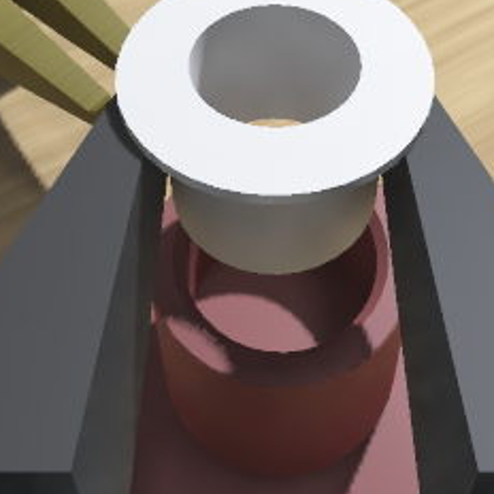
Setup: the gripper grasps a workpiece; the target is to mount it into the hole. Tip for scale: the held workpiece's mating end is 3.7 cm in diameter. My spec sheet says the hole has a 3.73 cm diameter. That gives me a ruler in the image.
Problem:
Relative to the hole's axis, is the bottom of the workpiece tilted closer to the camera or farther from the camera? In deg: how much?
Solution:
0 degrees
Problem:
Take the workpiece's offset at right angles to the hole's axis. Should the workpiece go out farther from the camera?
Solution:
No
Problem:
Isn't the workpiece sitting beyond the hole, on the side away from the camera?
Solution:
Yes
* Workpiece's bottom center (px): [274, 177]
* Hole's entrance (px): [280, 245]
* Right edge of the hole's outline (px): [377, 246]
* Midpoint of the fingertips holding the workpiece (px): [274, 81]
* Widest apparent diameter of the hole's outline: 195 px
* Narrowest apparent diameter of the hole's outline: 179 px
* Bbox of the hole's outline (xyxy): [183, 165, 377, 345]
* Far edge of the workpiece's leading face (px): [275, 100]
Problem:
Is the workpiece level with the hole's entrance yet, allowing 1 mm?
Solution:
No
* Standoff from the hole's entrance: 17 mm
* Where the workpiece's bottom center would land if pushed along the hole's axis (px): [274, 234]
